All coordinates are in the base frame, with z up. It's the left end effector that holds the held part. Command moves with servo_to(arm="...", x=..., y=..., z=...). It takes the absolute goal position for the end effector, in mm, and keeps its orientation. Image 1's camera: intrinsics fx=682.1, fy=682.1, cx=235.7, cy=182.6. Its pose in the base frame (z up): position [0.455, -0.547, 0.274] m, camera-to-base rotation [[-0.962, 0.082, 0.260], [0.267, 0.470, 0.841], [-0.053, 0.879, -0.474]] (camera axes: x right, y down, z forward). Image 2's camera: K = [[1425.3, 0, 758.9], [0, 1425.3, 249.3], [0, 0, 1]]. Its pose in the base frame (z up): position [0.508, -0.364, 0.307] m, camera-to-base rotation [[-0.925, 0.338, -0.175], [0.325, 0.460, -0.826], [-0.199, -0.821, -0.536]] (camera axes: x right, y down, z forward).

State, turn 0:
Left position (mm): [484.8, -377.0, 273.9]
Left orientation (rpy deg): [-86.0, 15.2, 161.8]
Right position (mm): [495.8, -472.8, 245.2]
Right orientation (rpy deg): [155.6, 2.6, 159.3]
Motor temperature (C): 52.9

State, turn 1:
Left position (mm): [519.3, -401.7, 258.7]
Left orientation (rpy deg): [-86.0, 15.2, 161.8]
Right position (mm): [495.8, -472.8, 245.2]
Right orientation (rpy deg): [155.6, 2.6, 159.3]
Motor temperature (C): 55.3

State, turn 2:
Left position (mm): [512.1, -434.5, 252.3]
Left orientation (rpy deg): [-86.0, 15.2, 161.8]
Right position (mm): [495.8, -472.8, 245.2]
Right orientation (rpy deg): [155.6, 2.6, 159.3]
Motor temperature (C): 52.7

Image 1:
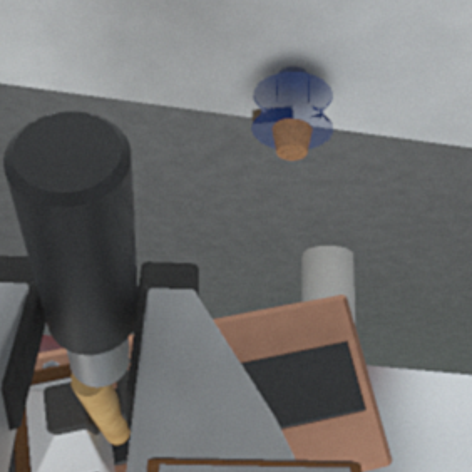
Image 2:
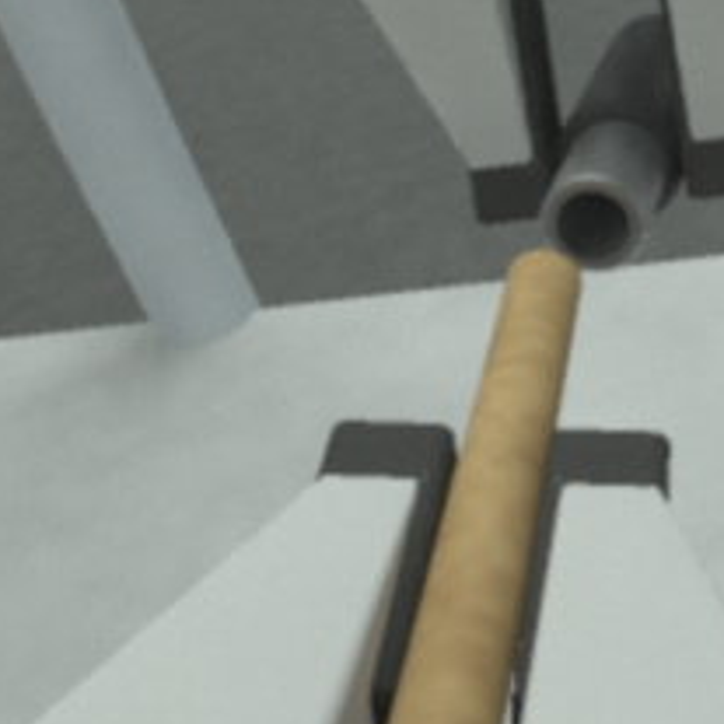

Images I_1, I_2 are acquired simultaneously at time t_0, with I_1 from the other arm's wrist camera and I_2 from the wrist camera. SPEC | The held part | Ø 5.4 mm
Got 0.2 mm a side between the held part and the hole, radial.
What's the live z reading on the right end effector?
245.2

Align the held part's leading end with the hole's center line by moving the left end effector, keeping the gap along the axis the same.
servo_to(arm="left", x=509.9, y=-433.8, z=252.8)
